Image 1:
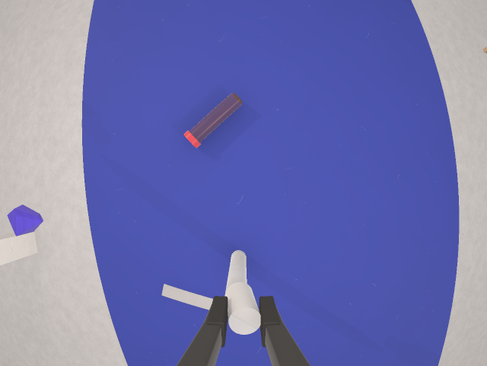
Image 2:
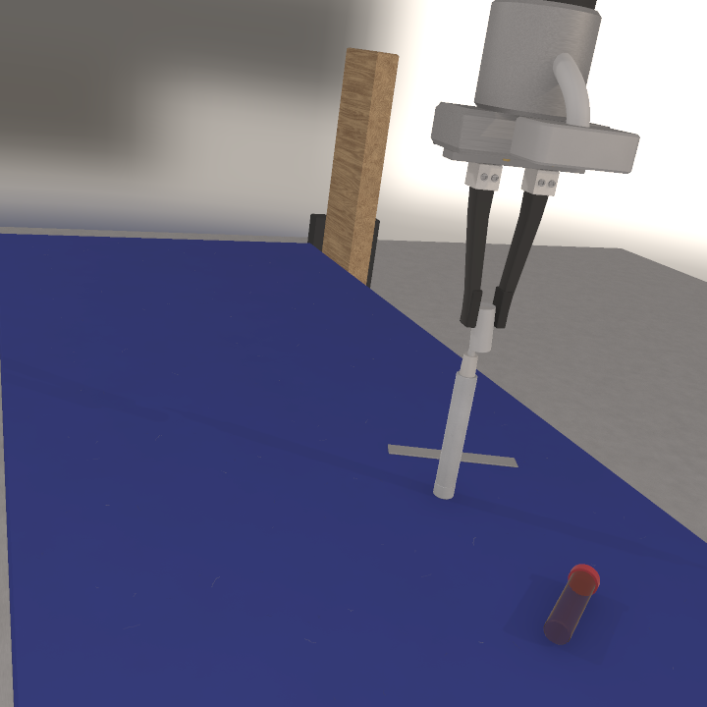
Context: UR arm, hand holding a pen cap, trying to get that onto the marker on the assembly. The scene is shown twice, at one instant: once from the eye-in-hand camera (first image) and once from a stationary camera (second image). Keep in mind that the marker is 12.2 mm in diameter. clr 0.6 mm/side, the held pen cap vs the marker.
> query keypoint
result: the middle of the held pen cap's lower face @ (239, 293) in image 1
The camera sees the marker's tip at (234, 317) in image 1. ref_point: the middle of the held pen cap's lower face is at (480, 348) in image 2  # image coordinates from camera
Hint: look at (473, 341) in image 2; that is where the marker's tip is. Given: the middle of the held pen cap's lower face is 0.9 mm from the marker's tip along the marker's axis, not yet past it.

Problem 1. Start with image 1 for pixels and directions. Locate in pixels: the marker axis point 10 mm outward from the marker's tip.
(234, 325)

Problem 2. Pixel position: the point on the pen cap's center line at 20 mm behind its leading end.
(242, 308)

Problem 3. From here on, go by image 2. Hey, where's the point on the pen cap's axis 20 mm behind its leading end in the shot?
(482, 323)

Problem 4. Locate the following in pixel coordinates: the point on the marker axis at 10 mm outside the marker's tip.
(476, 329)

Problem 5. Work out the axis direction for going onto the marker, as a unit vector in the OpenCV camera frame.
[-0.14, 0.93, 0.35]

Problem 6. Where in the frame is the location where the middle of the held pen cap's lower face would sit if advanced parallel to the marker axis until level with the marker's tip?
(479, 349)

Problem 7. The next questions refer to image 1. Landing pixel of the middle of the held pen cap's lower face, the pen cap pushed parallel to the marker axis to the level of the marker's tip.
(239, 293)

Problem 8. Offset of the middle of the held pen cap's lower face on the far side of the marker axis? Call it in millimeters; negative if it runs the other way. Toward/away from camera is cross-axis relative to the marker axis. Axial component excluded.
-17

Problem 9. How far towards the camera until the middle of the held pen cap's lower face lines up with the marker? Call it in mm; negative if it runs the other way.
-17

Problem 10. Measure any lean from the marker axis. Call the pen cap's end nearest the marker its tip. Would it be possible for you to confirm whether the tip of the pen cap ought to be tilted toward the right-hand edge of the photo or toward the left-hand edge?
It ought to be tilted toward the right-hand edge.

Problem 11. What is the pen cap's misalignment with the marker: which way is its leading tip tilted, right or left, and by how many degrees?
Left, 6 degrees

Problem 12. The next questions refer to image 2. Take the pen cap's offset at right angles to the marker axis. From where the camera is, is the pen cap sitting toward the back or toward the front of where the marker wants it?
front
